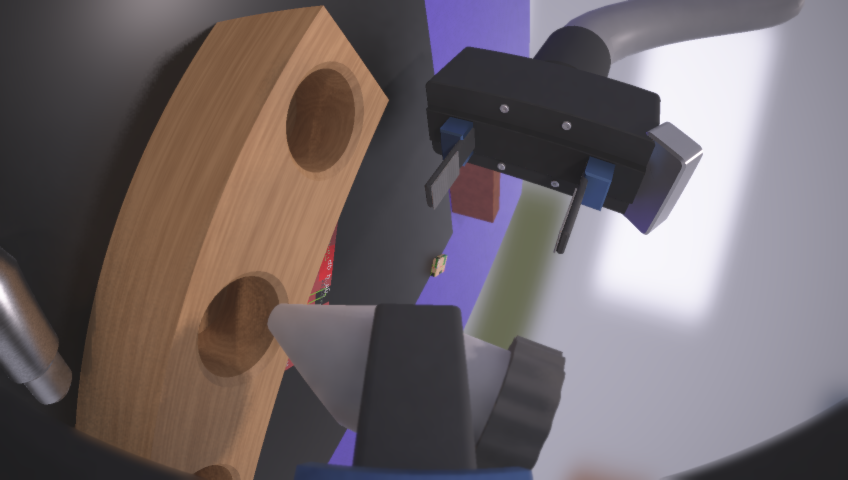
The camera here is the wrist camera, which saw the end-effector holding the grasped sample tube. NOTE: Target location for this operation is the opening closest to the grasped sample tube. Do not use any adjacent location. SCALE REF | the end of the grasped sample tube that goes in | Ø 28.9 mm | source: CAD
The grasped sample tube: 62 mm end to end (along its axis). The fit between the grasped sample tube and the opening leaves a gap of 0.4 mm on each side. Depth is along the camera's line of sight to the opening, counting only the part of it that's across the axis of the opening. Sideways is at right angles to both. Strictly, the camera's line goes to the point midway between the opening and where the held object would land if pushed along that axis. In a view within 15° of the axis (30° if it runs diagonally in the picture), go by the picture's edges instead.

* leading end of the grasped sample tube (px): [277, 317]
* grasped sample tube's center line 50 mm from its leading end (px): [475, 411]
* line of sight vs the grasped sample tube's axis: 60 deg
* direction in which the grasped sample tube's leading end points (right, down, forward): [-0.91, -0.34, 0.25]

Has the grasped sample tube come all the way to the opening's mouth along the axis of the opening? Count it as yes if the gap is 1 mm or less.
no
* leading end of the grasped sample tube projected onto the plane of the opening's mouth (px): [248, 300]
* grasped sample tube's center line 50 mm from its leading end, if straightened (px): [476, 408]

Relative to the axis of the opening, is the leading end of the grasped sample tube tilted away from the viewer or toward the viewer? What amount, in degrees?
toward, 7 deg

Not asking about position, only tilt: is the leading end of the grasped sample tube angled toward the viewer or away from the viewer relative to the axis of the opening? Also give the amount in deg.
toward, 7 deg

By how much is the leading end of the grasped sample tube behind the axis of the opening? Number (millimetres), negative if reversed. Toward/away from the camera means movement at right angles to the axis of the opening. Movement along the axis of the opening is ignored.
-5.3

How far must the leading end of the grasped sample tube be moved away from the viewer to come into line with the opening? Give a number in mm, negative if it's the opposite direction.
5.3

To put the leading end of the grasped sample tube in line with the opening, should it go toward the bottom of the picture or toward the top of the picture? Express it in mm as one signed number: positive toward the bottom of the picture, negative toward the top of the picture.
7.2

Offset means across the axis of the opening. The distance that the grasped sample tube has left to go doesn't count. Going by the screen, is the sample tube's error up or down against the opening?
The error is up on the screen.
